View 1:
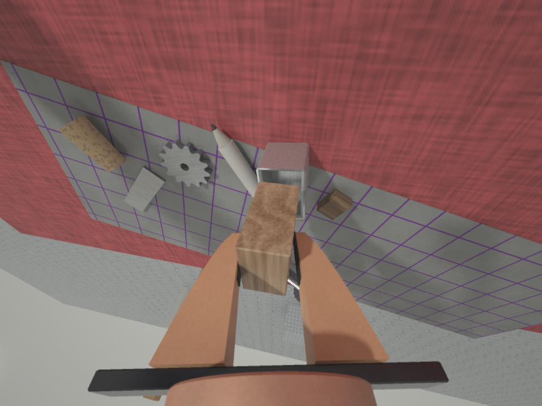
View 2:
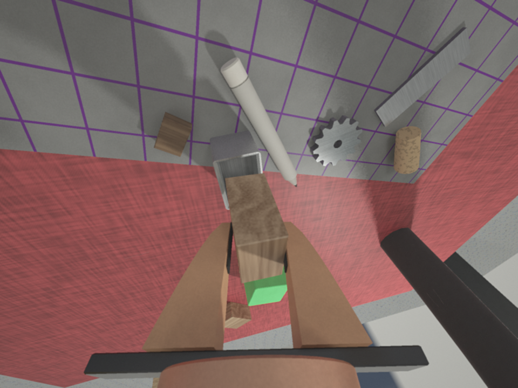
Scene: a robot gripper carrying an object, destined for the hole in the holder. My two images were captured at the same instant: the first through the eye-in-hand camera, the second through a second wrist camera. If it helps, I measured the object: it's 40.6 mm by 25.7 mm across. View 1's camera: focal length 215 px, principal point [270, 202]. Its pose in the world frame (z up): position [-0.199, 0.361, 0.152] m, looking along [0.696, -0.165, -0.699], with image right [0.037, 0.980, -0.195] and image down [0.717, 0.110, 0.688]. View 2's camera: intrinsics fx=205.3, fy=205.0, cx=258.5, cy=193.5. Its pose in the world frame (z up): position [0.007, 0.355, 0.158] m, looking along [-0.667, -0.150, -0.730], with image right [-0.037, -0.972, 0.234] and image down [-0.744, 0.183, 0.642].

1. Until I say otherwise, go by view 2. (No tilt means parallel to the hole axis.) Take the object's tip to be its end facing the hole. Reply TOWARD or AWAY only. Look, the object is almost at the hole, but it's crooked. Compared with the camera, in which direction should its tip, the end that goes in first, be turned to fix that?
AWAY

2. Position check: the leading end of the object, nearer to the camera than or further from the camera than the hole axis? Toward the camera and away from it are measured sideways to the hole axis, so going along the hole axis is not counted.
further

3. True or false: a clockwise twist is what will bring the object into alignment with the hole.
False

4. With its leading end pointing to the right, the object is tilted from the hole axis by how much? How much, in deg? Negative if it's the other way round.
1

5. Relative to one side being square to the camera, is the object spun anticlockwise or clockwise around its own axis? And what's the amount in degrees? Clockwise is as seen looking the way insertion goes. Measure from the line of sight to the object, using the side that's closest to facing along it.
8° clockwise
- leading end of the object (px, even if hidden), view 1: [278, 206]
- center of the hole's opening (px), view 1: [282, 195]
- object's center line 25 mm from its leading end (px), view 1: [272, 234]
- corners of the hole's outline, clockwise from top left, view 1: [260, 171], [301, 173], [300, 216], [267, 214]
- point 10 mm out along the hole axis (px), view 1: [280, 205]
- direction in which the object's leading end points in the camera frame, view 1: [0.18, -0.67, 0.72]
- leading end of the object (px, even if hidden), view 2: [245, 197]
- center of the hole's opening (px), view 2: [241, 183]
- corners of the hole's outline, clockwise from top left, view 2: [217, 164], [256, 155], [261, 199], [229, 207]
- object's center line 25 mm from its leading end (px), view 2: [252, 224]
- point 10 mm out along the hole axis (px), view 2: [244, 191]
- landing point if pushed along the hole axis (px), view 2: [242, 185]
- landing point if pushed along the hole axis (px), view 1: [281, 193]

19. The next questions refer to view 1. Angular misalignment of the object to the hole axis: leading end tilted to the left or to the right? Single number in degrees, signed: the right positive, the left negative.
-1

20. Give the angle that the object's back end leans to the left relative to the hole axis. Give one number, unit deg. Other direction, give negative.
-1
